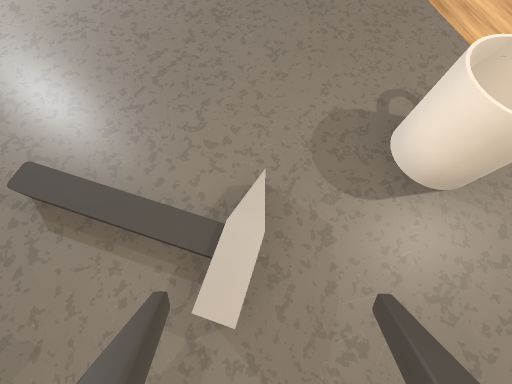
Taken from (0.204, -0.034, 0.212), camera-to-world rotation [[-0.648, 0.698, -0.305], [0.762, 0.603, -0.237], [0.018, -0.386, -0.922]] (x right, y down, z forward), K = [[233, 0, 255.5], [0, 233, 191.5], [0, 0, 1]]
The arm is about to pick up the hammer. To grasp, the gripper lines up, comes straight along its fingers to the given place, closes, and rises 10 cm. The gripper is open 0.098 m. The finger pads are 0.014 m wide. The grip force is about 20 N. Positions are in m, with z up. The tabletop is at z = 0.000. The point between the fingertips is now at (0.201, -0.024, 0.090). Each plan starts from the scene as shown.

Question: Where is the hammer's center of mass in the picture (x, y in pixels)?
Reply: (226, 248)

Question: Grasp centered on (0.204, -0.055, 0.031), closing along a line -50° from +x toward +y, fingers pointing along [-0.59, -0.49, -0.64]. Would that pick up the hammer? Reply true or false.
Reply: false

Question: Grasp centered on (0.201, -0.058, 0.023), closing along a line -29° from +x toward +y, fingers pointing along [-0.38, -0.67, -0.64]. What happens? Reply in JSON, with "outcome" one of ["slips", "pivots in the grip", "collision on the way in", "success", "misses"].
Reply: {"outcome": "pivots in the grip"}
